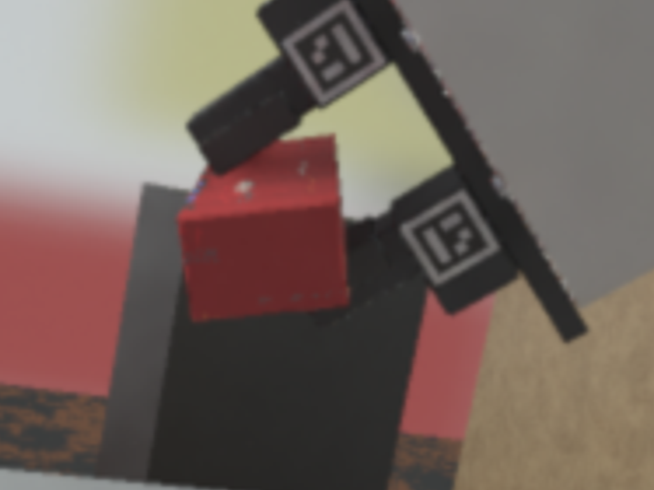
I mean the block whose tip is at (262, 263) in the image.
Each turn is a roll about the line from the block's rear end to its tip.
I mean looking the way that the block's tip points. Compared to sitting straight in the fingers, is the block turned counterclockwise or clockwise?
Counterclockwise

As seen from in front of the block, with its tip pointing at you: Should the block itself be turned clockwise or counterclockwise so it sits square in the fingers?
Counterclockwise
